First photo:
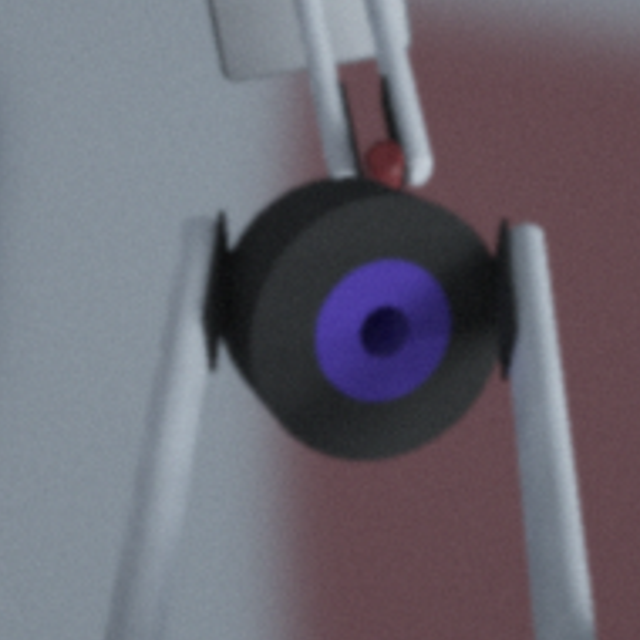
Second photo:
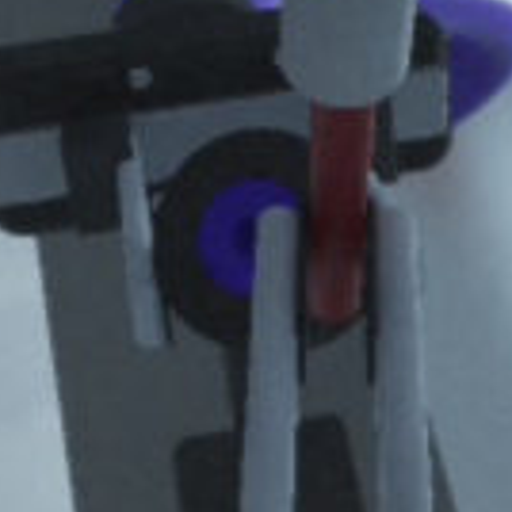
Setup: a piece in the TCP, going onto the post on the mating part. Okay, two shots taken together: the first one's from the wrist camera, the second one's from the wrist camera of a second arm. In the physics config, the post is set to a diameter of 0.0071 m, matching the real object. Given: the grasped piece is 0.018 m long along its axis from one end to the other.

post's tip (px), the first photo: (384, 157)
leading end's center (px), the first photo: (337, 297)
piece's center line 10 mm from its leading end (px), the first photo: (361, 315)
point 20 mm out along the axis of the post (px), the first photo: (387, 125)
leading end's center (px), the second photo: (252, 236)
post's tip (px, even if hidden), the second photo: (333, 304)
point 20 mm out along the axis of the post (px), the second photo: (329, 370)
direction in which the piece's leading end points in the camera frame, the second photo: [-0.27, -0.15, -0.95]
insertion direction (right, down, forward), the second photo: [0.03, -0.57, -0.82]
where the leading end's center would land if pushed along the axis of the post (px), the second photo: (248, 159)
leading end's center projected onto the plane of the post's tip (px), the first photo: (339, 311)
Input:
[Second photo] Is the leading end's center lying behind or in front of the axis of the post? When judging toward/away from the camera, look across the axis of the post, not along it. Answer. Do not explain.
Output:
behind
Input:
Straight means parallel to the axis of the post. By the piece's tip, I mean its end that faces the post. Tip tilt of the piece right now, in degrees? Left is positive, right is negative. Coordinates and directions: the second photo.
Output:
+17.8°
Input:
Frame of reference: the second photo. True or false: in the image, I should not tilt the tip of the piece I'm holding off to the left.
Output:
True
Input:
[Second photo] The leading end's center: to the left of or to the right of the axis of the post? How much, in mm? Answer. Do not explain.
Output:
12 mm left
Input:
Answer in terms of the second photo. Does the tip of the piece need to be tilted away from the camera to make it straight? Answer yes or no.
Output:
yes
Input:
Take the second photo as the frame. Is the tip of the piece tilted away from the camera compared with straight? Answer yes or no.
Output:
no
